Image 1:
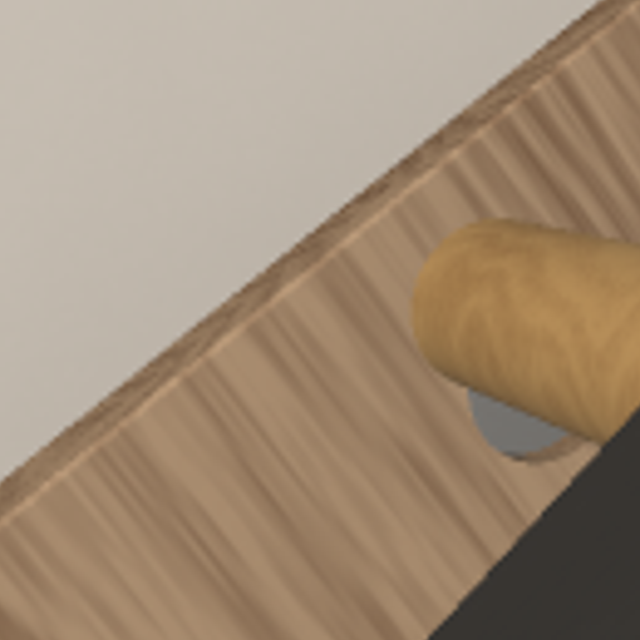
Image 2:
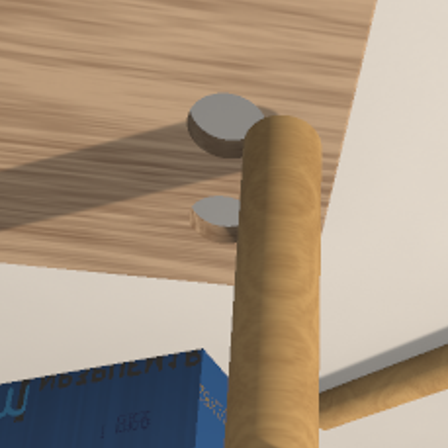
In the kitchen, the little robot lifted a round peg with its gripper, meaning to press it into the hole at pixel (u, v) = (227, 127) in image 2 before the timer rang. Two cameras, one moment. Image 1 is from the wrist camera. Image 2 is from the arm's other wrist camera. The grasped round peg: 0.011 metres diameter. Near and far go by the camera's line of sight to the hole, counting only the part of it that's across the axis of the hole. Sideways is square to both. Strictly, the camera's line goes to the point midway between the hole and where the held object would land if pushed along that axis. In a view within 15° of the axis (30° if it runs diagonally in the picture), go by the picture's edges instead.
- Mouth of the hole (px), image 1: (547, 376)
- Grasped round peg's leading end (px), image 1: (491, 301)
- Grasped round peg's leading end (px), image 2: (282, 147)
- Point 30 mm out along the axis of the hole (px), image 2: (213, 304)
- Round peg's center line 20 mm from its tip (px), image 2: (278, 263)
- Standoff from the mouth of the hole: 3.3 mm
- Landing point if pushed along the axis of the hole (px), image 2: (283, 130)
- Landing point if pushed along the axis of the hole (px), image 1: (475, 296)
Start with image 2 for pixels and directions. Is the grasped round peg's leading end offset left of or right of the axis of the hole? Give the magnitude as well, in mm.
7.9 mm right
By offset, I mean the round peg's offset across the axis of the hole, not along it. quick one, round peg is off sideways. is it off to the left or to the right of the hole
to the right
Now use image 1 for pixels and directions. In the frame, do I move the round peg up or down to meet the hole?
down
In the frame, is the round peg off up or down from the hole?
up
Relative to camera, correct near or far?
Far
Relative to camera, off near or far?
Near
